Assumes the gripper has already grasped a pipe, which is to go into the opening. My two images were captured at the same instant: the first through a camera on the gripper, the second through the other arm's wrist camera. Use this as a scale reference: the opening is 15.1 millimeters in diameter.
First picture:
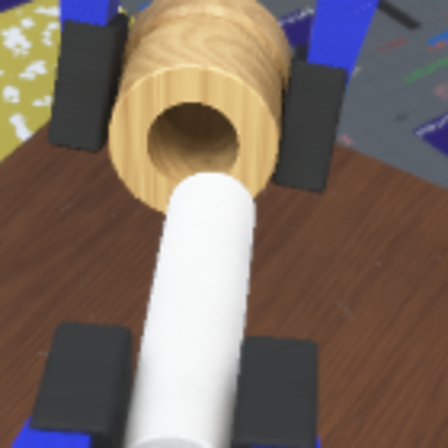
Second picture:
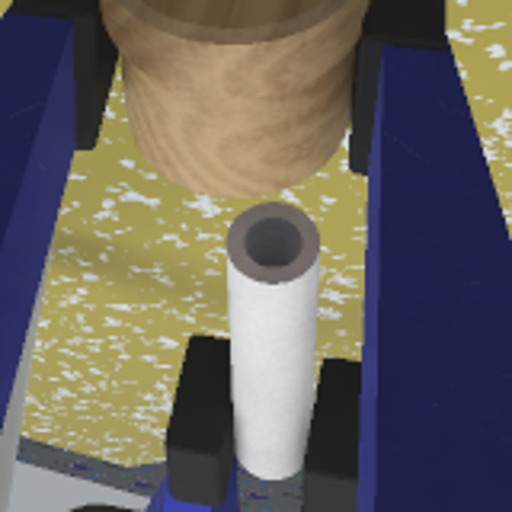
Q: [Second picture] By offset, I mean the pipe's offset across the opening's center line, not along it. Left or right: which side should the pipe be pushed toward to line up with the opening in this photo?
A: left

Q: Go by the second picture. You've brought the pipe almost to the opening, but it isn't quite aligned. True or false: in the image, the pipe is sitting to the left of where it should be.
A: False

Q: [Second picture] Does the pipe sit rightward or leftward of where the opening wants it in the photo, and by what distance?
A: Rightward, 4.1 mm

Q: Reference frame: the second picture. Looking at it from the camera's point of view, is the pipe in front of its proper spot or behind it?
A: front

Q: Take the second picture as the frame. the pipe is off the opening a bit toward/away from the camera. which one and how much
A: toward, 3.5 mm
